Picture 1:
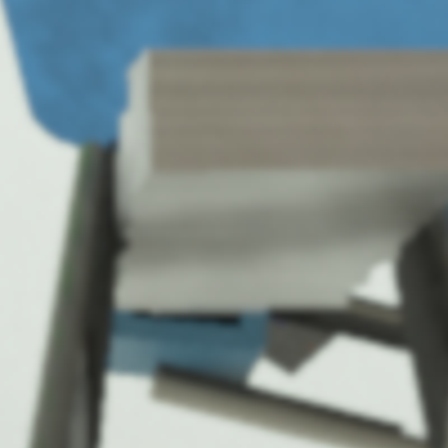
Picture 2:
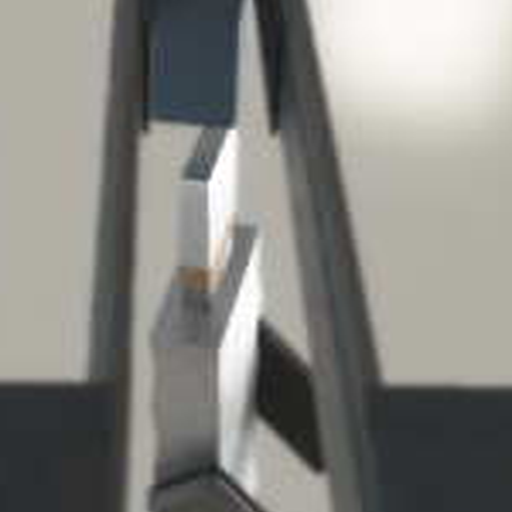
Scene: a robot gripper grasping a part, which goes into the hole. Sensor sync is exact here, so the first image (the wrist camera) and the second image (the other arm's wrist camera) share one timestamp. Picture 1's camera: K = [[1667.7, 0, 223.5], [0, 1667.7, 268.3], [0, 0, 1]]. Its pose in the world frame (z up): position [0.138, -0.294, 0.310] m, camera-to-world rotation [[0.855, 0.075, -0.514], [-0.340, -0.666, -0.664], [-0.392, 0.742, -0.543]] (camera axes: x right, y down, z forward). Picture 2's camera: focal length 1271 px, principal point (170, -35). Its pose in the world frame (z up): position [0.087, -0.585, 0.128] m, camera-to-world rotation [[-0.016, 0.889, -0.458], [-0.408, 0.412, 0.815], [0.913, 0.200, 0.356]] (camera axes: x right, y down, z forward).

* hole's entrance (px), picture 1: (190, 303)
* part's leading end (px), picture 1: (206, 295)
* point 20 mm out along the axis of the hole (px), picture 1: (196, 269)
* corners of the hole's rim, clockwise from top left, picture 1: (138, 280), (245, 291), (242, 325), (134, 314)
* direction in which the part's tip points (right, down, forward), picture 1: [-0.10, 0.18, 0.98]
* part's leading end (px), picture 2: (206, 152)
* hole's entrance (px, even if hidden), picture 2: (202, 78)
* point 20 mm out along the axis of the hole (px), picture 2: (199, 192)
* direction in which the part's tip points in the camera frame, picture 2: [-0.02, -0.89, -0.46]
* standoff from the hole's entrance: 11.0 mm
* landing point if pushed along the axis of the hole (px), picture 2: (208, 87)
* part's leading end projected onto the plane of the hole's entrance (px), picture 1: (203, 312)
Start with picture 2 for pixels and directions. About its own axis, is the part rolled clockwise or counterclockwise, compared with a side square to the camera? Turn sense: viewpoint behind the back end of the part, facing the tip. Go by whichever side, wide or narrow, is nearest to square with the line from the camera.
counterclockwise
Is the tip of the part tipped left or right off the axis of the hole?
left
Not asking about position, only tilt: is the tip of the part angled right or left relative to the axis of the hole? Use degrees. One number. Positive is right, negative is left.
-2
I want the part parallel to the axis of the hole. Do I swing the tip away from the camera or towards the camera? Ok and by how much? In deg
3° towards
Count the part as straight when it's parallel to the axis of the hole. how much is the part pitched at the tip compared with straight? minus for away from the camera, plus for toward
-3°
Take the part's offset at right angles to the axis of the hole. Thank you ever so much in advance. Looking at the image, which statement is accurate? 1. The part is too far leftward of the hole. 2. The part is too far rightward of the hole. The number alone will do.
2
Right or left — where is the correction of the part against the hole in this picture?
Left
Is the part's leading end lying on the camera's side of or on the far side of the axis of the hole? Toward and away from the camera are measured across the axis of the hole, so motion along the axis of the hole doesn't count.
camera's side
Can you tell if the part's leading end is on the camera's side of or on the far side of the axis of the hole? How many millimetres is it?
1.9 mm to the camera's side
